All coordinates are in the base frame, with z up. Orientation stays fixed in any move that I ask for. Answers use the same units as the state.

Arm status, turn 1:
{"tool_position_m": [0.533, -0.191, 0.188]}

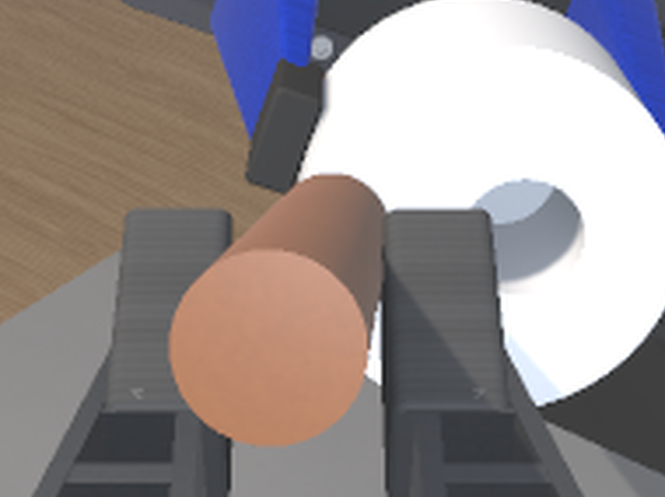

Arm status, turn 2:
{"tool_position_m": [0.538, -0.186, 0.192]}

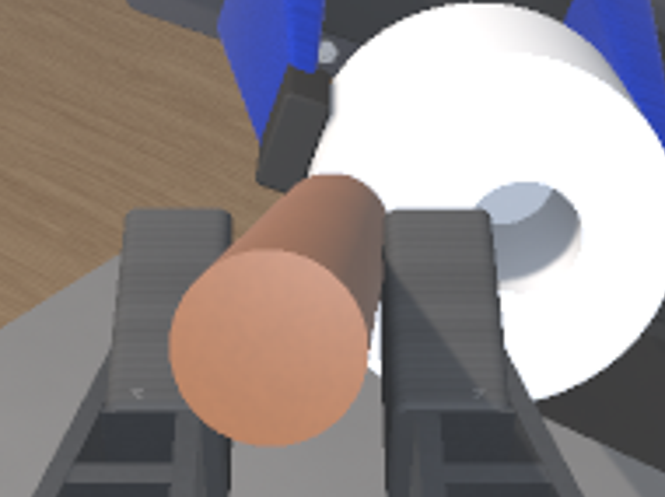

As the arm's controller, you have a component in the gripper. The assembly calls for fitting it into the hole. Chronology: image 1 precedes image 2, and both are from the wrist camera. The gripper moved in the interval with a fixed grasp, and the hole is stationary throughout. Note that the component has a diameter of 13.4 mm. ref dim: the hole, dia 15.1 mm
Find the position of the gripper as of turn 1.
[0.533, -0.191, 0.188]

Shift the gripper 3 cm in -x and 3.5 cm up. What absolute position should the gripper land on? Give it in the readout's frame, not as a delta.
[0.508, -0.186, 0.227]
